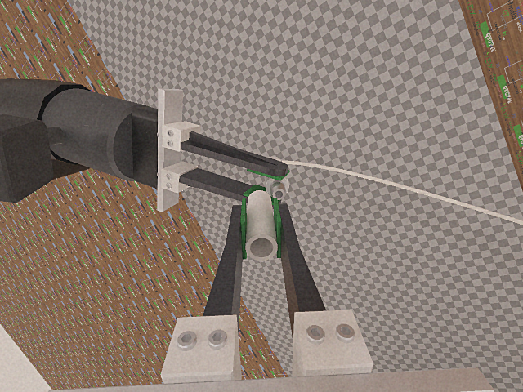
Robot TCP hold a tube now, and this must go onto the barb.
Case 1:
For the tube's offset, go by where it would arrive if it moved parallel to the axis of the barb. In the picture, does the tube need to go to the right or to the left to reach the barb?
It needs to go to the right.
